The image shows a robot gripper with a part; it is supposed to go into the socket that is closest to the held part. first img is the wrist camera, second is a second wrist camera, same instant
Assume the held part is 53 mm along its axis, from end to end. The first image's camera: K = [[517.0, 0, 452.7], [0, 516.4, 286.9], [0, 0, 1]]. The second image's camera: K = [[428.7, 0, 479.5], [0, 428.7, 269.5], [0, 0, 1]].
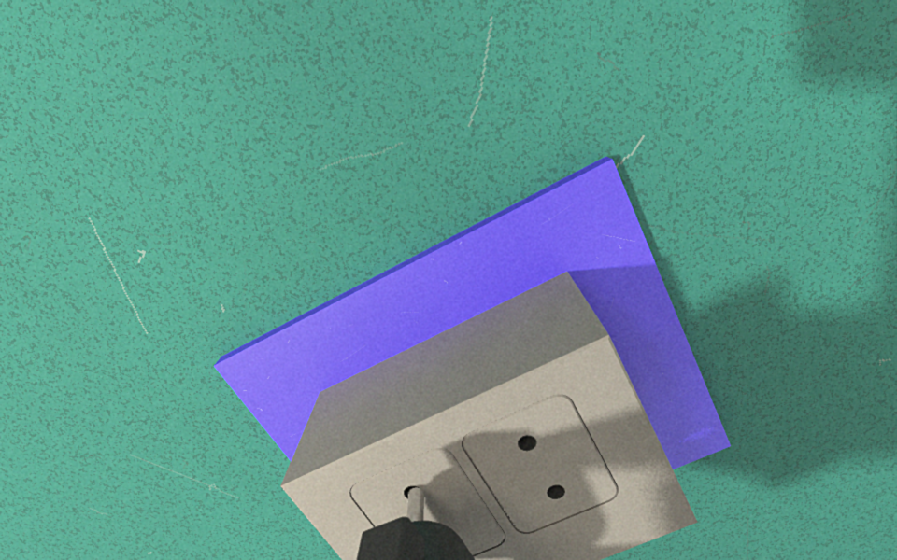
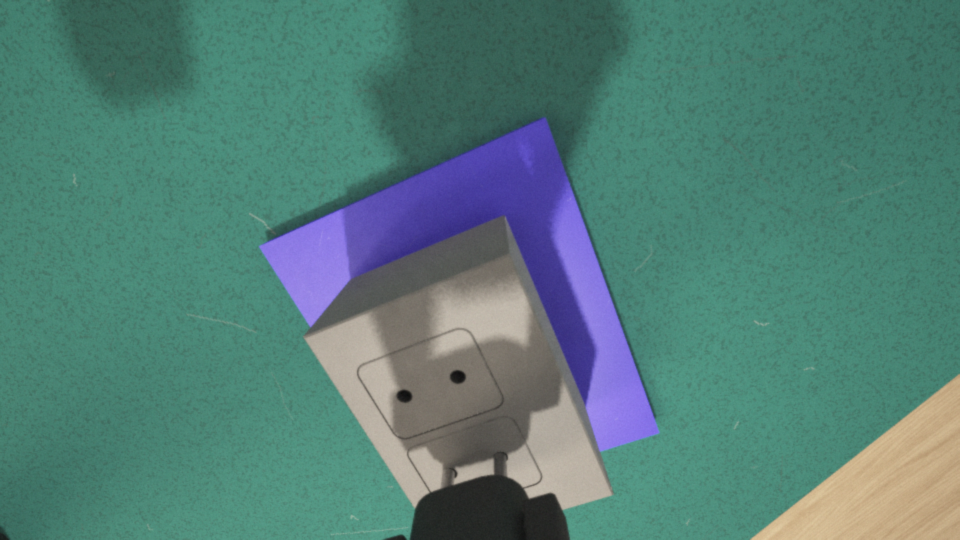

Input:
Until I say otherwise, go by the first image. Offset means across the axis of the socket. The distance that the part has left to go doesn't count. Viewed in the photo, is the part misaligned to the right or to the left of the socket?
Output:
Right
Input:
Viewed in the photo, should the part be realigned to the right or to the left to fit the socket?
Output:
Left
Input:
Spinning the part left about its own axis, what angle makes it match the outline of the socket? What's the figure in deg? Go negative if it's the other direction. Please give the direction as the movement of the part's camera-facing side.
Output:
1
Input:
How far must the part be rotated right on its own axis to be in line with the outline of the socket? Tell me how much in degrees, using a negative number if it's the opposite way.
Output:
-1
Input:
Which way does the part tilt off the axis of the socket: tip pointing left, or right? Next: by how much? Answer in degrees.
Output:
Left, 1 deg
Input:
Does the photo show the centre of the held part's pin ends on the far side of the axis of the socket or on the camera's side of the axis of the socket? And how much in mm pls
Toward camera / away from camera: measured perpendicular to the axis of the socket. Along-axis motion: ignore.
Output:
Camera's side, 0.5 mm
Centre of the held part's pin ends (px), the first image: (432, 515)
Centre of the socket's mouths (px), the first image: (429, 516)
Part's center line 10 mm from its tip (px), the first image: (432, 545)
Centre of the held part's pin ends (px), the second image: (474, 464)
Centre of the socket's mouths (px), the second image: (475, 465)
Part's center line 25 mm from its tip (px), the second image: (471, 530)
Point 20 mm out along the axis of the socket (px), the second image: (473, 517)
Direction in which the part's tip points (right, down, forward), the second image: [0.01, -0.33, 0.94]
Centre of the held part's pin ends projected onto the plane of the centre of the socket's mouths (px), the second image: (474, 463)
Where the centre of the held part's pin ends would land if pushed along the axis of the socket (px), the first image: (432, 514)
